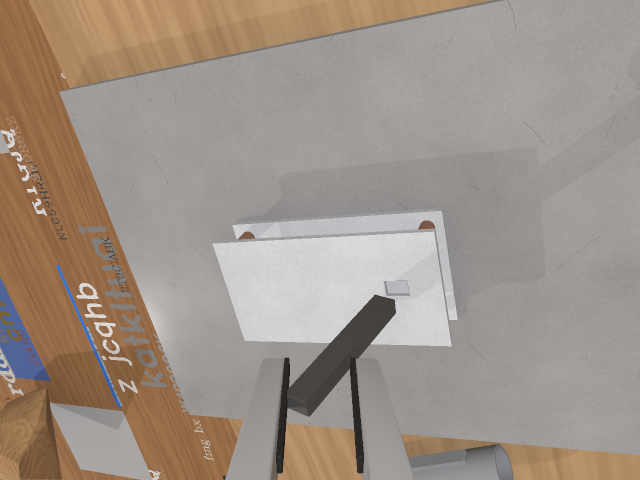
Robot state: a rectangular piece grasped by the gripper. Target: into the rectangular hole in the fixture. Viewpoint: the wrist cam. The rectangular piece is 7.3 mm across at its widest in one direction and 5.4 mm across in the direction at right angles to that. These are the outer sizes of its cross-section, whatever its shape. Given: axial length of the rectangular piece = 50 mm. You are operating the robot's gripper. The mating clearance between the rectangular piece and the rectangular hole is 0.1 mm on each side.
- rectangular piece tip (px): (385, 303)
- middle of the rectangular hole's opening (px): (396, 289)
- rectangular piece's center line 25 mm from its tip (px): (345, 349)
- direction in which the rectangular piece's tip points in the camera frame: [0.56, -0.47, 0.69]
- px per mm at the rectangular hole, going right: 3.1
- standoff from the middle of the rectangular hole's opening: 2.2 mm
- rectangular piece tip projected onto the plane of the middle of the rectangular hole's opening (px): (387, 299)
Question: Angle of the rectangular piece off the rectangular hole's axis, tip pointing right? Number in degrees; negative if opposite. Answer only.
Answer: 13
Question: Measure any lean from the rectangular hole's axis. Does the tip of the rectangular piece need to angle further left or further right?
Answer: Further left
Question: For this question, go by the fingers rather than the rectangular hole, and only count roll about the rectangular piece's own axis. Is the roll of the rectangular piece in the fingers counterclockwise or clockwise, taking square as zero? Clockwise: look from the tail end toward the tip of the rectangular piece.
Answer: counterclockwise
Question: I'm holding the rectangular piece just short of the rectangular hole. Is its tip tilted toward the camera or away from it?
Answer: Toward the camera.
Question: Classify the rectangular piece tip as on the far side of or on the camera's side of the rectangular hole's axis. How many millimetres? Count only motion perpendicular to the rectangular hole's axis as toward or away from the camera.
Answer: 5.3 mm to the far side
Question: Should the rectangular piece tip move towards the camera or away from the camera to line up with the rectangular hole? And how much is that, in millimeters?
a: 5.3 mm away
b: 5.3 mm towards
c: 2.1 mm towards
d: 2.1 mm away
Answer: b
